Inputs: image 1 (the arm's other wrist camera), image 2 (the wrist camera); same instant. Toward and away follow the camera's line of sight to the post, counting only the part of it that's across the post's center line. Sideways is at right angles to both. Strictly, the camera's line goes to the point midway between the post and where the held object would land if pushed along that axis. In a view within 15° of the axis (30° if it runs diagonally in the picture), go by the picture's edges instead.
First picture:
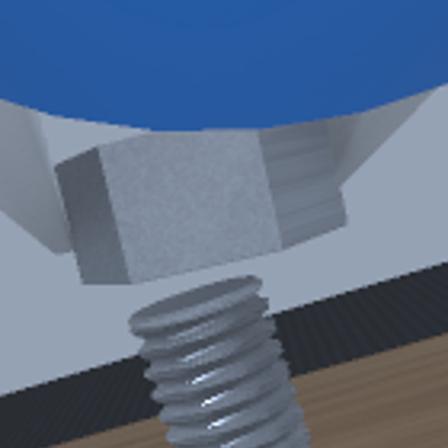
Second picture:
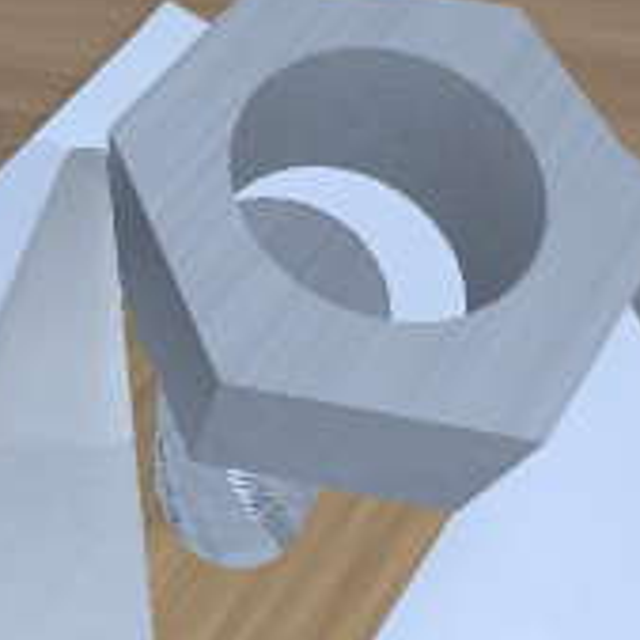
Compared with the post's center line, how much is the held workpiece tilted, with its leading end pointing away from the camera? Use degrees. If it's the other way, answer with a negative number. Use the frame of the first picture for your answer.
-1
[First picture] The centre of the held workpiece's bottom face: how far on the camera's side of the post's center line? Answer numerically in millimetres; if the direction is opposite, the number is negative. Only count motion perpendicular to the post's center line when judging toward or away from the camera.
0.3
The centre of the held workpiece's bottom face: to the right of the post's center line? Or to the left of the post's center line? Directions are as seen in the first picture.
right
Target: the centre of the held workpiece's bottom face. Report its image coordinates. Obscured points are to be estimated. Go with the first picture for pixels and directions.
[212, 256]
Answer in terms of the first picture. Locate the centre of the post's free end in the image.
[192, 296]
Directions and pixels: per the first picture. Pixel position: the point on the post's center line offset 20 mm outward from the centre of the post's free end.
[155, 180]
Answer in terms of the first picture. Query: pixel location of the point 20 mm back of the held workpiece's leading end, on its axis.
[184, 134]
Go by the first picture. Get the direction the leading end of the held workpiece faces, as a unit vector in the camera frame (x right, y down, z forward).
[0.24, 0.96, 0.13]
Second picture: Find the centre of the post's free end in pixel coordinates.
[273, 297]
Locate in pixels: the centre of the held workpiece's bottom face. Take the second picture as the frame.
[332, 280]
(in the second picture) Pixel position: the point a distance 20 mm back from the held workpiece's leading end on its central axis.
[385, 175]
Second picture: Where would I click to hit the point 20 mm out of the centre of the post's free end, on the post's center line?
[293, 202]
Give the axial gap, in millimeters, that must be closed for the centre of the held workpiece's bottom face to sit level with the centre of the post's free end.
5.5 mm
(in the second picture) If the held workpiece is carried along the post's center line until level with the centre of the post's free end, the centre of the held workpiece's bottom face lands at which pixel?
[324, 303]
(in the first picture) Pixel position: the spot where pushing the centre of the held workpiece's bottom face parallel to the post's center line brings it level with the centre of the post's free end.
[222, 287]
